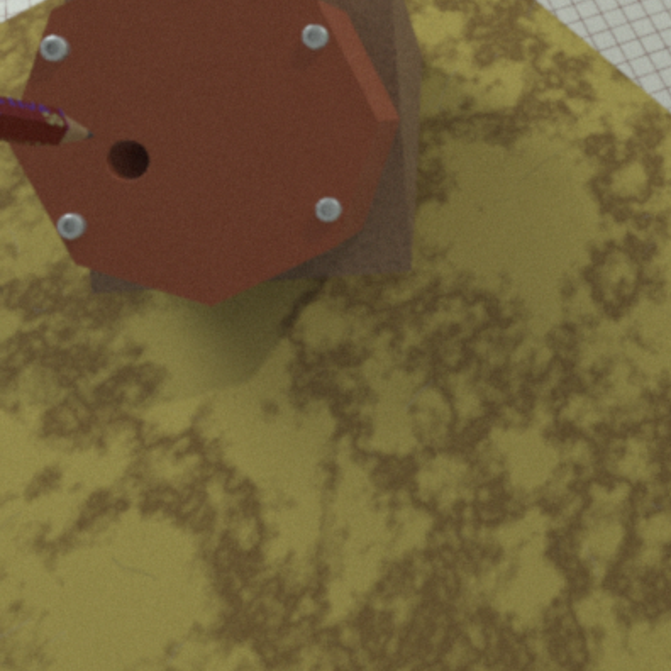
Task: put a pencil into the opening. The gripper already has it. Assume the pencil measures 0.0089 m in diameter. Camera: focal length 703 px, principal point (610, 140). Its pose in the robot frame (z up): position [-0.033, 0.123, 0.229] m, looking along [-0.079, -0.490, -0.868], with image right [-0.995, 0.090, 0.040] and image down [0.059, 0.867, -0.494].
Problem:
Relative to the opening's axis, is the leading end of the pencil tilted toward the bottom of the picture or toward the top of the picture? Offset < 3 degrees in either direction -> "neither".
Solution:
down
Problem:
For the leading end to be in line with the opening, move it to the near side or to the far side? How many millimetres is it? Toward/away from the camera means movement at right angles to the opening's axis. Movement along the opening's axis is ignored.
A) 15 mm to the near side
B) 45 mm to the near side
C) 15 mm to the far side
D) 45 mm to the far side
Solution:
C
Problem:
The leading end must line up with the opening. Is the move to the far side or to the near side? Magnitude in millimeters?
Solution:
15 mm to the far side
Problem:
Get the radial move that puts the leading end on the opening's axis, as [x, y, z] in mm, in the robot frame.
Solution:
[14.9, 6.5, -4.1]
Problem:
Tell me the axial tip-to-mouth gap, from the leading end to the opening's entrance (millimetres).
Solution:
38
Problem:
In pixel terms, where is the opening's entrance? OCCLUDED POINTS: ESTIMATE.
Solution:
(127, 160)
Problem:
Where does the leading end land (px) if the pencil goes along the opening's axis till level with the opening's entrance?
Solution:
(180, 130)
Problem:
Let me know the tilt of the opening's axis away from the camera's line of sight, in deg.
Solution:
30
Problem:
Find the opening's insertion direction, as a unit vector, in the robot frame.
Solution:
[0.00, -0.54, -0.84]
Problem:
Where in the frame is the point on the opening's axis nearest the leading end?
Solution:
(26, 173)
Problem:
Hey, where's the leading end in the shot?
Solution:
(92, 135)
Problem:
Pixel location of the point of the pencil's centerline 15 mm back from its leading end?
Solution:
(45, 127)
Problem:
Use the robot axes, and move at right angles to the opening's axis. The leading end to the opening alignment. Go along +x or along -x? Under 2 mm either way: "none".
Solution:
+x
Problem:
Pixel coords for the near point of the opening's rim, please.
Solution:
(148, 158)
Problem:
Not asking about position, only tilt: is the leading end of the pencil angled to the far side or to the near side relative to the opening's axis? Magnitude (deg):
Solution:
1 degree to the far side
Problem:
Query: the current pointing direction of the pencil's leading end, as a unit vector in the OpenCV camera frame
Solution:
[-0.08, 0.11, 0.99]
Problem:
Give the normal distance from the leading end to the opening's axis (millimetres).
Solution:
17
